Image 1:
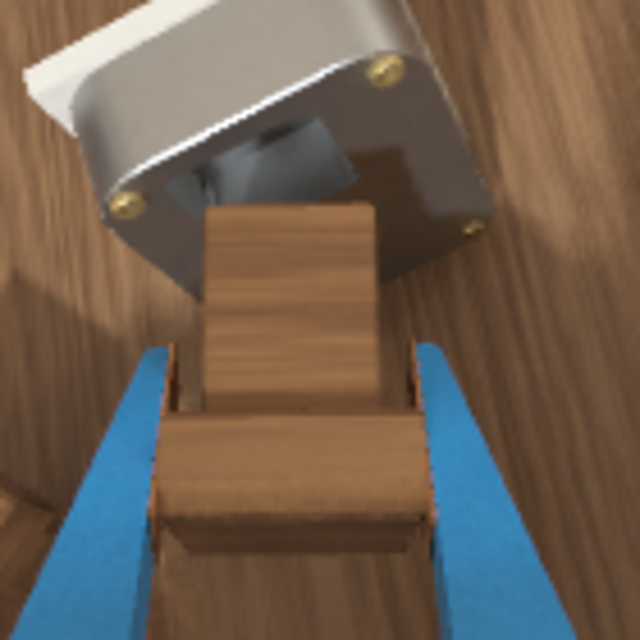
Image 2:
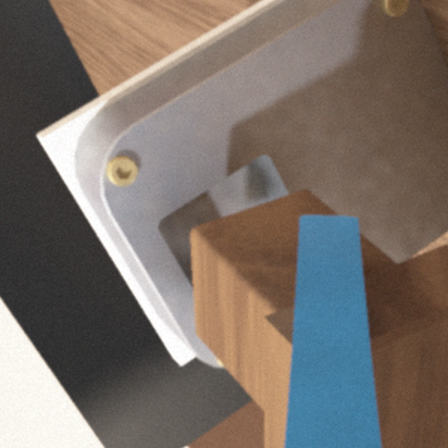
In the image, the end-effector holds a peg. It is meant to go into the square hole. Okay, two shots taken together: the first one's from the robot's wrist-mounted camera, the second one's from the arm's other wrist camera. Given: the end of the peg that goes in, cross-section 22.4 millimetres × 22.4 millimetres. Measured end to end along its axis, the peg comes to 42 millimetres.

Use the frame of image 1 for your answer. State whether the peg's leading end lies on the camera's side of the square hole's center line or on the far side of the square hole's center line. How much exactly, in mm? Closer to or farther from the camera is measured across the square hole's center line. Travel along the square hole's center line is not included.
Camera's side, 2.9 mm

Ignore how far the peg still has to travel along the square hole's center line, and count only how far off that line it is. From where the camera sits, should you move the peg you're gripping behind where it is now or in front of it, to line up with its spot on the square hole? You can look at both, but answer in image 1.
Behind

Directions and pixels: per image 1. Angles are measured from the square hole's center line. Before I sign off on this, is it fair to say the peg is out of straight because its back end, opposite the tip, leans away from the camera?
Yes

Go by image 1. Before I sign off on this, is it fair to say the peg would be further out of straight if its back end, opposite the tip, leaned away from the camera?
Yes

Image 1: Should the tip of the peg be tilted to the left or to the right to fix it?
The tip should be tilted to the left.

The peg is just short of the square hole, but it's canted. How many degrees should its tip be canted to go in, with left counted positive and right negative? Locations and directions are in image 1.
+19°

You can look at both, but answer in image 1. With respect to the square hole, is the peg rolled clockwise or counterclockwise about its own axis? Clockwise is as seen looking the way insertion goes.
Clockwise

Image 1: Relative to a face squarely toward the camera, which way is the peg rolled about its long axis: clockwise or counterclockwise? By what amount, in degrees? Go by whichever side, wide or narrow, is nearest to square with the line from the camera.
Counterclockwise, 1°
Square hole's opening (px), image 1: (265, 182)
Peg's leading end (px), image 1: (291, 233)
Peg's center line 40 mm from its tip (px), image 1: (293, 522)
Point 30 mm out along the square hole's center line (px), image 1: (335, 362)
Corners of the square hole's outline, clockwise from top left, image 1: (161, 185), (311, 107), (360, 179), (225, 246)
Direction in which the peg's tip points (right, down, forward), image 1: [0.00, -0.95, 0.31]
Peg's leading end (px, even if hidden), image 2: (249, 260)
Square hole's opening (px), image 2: (241, 241)
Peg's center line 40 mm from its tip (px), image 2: (396, 403)
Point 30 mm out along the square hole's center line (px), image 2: (315, 290)
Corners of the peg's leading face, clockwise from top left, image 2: (192, 228), (302, 191), (299, 288), (197, 328)
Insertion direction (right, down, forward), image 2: [-0.43, -0.27, 0.86]
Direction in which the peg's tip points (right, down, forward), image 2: [-0.56, -0.51, 0.65]
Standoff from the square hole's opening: 10.8 mm
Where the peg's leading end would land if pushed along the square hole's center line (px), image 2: (226, 244)
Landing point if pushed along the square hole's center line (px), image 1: (266, 170)
